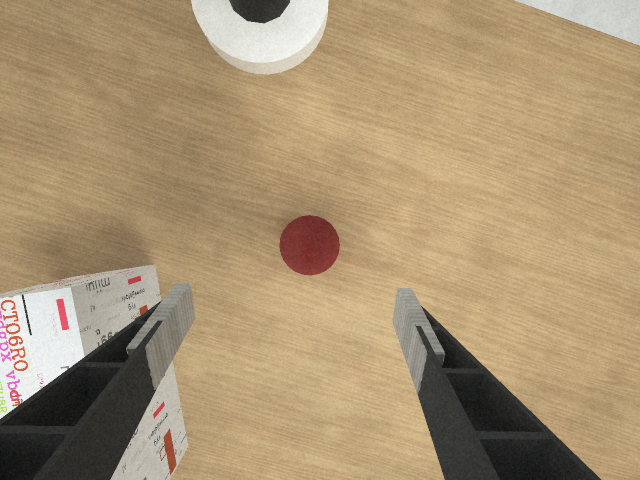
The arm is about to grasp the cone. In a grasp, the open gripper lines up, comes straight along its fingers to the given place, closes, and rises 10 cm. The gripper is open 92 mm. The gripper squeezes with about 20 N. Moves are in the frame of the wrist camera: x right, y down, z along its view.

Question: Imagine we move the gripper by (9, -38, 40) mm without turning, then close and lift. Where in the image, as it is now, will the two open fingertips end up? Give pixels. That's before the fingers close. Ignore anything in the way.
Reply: (235, 222) and (394, 226)

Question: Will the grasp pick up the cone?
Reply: No

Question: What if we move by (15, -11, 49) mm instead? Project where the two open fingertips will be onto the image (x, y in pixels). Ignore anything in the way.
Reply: (249, 266) and (400, 270)

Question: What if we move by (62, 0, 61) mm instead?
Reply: (327, 283) and (468, 286)

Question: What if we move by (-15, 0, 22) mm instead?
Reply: (182, 293) and (357, 297)

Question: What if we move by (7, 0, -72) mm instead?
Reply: (102, 358) and (489, 365)

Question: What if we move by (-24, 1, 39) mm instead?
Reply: (178, 289) and (338, 293)

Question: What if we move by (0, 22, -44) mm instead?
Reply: (141, 396) and (424, 400)

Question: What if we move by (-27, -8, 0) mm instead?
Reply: (133, 283) and (335, 287)

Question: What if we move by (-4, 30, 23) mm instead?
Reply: (202, 349) and (376, 353)
